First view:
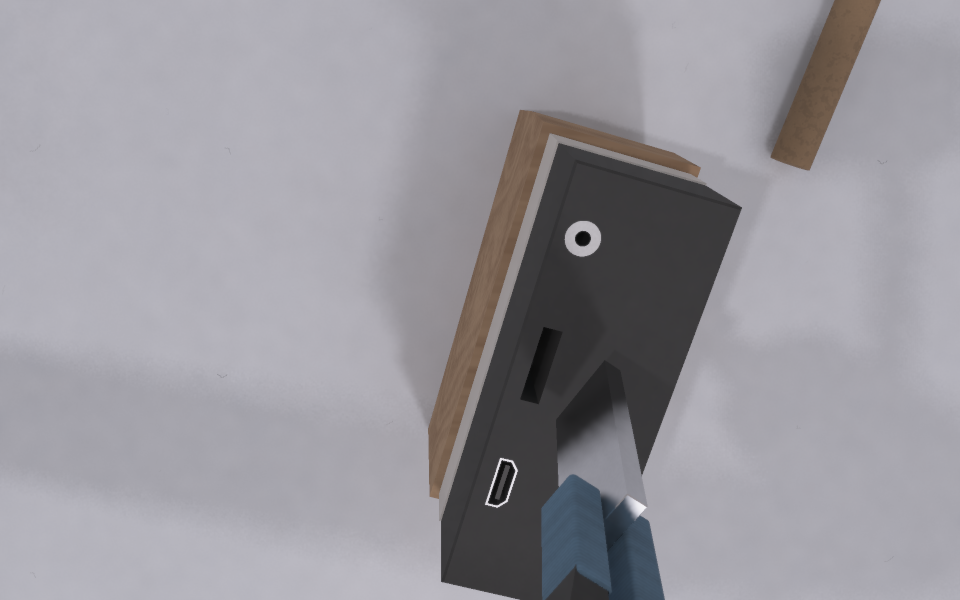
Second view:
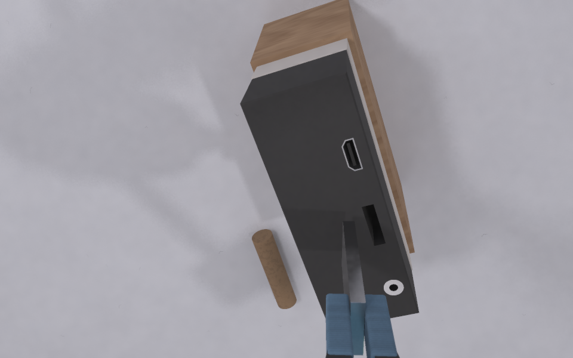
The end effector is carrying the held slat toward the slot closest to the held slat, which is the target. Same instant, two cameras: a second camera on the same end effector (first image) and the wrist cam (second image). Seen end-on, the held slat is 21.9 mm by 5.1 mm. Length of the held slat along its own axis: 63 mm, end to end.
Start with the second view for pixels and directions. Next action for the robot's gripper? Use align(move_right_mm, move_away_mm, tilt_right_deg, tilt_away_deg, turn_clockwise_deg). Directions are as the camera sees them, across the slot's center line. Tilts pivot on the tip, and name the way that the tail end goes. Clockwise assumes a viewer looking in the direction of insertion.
align(12.1, -1.8, -3, 6, -18)
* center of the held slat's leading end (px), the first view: (587,395)
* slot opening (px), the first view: (541,366)
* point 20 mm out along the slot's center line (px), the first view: (549,394)
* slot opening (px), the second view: (373,225)
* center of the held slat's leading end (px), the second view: (348,242)
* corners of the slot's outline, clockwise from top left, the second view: (361,207), (373,204), (385,243), (374,245)
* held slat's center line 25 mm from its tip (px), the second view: (350,271)
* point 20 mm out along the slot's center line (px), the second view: (376,250)
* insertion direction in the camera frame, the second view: [0.09, -0.46, 0.88]
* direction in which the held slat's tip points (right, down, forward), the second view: [0.06, -0.36, 0.93]
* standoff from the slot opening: 10.8 mm
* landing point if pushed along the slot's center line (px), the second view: (347,229)
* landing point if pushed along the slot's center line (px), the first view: (581,379)
